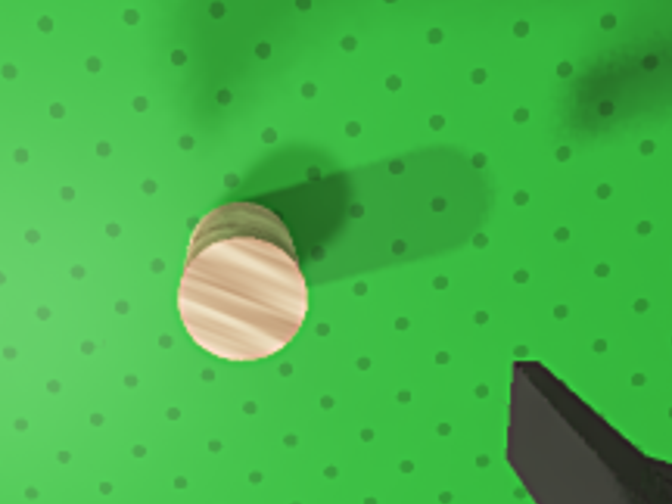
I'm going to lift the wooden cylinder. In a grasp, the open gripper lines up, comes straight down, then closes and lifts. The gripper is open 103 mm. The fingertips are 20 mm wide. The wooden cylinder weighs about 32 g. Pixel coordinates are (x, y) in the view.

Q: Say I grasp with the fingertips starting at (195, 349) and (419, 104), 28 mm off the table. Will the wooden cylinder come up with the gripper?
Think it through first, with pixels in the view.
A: Way in: clear.
The fingers overlap it by 24 mm from their tips.
Width at the pads: 36 mm
Once gripped, the pads press on it head-on.
Weight: about 32 g
Center of mass: (241, 274), 5 mm horizontally from the middle of where it's gripped
The pads can hold that.
Answer: Yes
